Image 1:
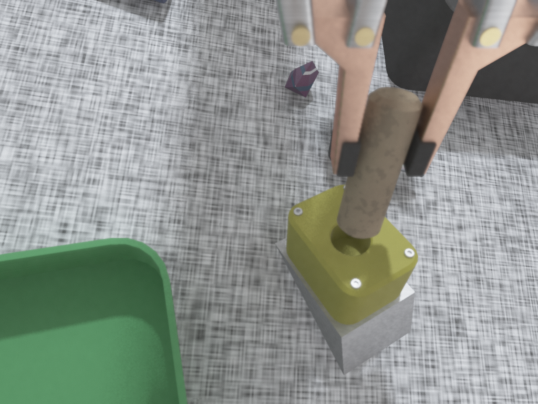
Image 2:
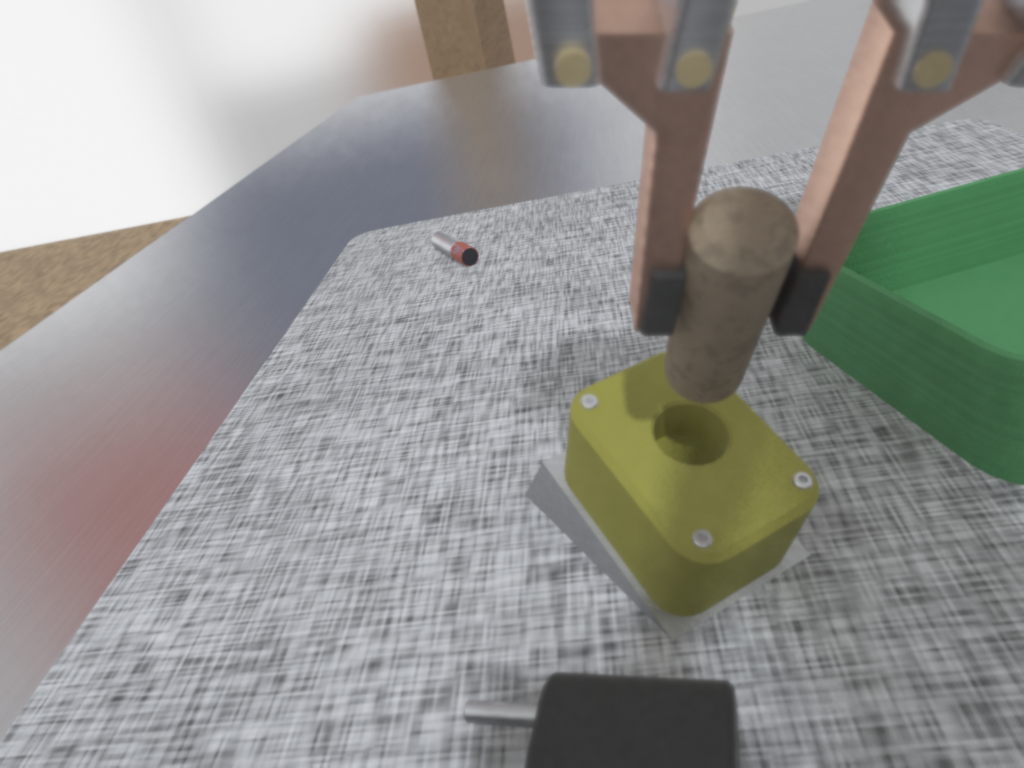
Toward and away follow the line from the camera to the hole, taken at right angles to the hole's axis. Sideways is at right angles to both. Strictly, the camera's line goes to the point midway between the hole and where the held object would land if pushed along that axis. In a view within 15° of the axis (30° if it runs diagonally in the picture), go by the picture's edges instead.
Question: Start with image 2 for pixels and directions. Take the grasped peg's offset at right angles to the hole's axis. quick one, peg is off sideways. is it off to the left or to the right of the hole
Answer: to the left
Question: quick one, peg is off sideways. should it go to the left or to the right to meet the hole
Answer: to the right
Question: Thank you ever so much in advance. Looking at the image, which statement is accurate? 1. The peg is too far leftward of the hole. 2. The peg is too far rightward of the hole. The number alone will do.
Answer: 1
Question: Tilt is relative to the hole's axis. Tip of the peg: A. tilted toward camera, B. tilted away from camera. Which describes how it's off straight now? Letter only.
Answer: B
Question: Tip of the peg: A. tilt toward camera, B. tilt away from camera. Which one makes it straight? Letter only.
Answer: A
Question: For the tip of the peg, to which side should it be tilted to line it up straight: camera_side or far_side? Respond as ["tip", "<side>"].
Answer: ["tip", "camera_side"]
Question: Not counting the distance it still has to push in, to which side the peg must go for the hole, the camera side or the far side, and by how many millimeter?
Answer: To the camera side, 5.2 mm.
